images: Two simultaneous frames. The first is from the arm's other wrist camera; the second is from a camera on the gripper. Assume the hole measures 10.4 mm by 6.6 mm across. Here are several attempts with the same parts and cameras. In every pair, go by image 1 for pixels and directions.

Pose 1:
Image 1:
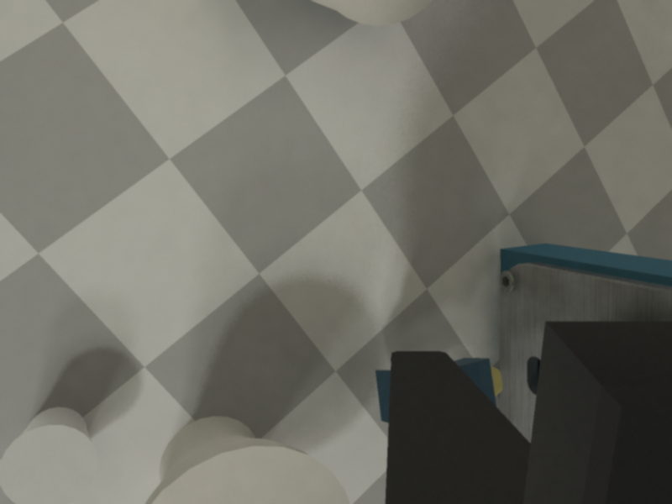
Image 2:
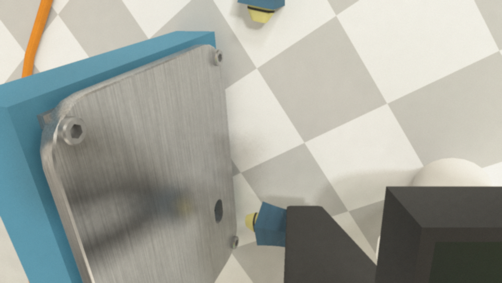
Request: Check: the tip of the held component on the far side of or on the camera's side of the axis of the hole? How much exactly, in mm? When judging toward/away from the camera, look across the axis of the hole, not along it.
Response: 0.9 mm to the camera's side
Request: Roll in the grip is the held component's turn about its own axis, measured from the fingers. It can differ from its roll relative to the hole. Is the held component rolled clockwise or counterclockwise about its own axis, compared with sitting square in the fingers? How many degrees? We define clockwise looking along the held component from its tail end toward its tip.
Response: 26° counterclockwise
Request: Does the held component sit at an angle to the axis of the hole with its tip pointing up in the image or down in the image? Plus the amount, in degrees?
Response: 3° down
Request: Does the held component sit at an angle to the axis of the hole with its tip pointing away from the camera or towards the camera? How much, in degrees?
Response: 3° towards
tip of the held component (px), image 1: [498, 380]
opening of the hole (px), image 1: [535, 376]

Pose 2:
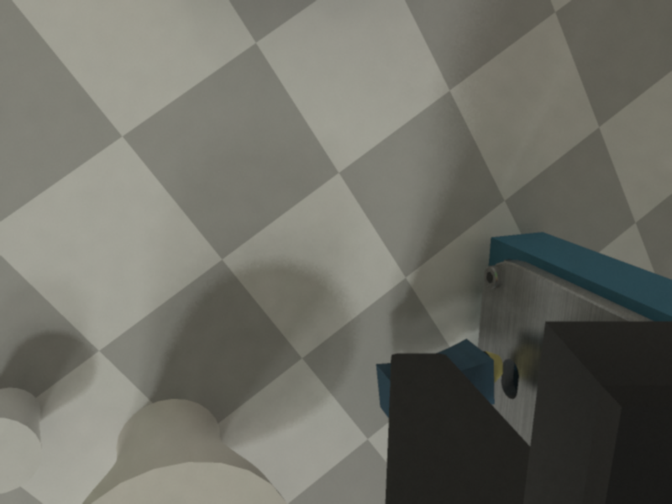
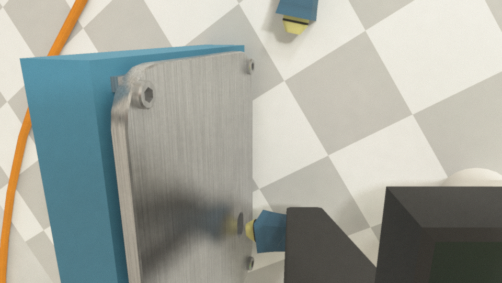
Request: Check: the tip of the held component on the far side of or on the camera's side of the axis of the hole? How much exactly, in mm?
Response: 0.1 mm to the far side
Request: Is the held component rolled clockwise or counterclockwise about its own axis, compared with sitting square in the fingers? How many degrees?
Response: 0°
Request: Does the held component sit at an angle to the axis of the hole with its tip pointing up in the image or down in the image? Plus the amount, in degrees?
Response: 5° up
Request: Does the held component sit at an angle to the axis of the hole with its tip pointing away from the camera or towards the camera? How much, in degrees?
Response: 4° towards
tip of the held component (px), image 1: [498, 364]
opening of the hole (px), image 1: [509, 378]

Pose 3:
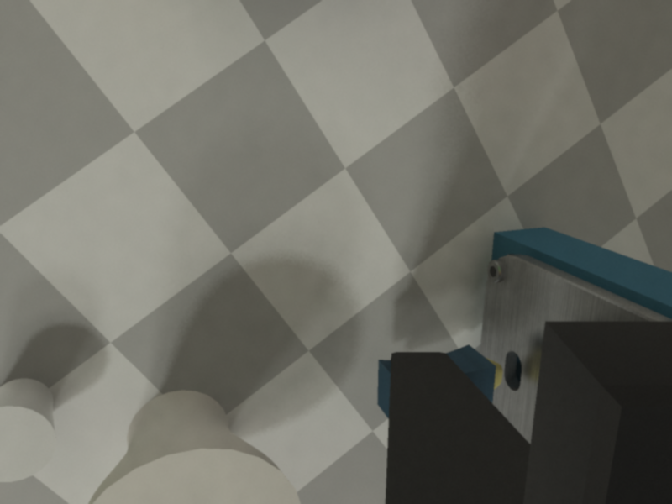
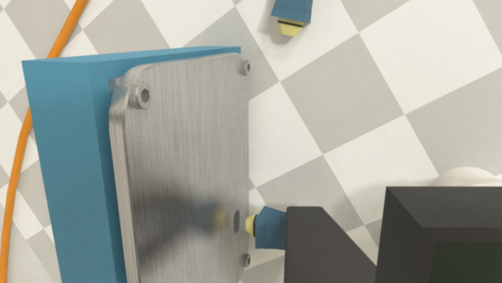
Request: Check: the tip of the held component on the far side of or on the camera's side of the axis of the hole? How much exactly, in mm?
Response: 0.0 mm
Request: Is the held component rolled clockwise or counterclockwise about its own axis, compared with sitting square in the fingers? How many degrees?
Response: 0°
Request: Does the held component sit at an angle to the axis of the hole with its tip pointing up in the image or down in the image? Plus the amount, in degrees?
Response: 0°
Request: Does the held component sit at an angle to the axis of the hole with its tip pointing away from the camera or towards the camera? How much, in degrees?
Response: 0°
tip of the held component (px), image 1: [498, 373]
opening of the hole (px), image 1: [512, 370]

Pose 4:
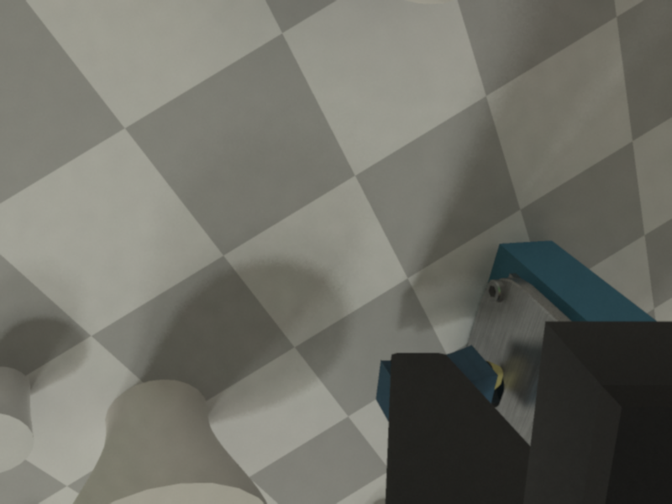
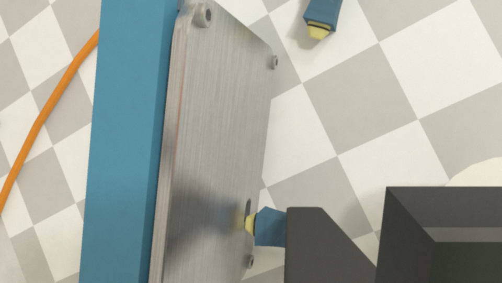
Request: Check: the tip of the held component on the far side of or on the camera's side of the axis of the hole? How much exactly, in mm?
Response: 3.3 mm to the camera's side
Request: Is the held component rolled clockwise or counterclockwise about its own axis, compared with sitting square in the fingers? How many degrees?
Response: 11° clockwise
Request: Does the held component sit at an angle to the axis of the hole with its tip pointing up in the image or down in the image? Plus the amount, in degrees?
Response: 2° up
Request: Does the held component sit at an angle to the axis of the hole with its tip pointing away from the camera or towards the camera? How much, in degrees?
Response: 2° towards
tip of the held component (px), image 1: [498, 375]
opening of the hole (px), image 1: [494, 388]

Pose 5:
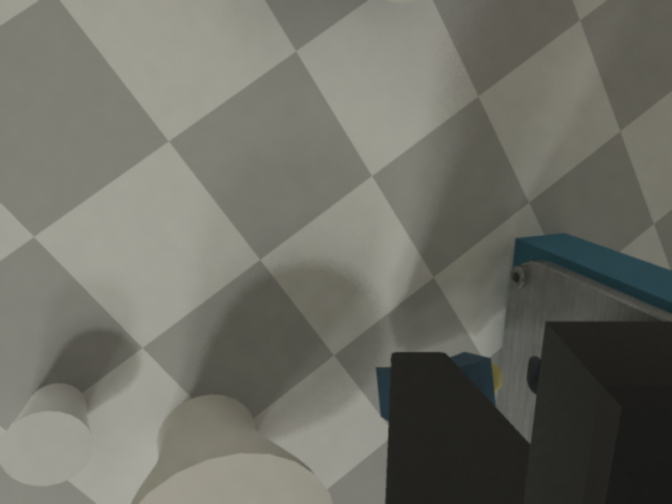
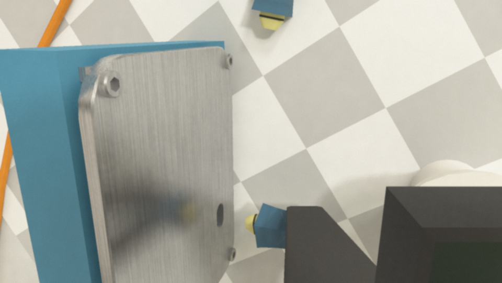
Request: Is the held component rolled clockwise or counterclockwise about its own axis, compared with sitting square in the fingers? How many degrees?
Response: 18° counterclockwise
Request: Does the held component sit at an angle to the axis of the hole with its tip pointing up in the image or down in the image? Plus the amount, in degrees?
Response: 0°
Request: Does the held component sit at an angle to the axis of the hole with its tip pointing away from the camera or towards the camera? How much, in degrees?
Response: 0°
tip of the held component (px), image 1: [498, 375]
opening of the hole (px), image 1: [535, 375]
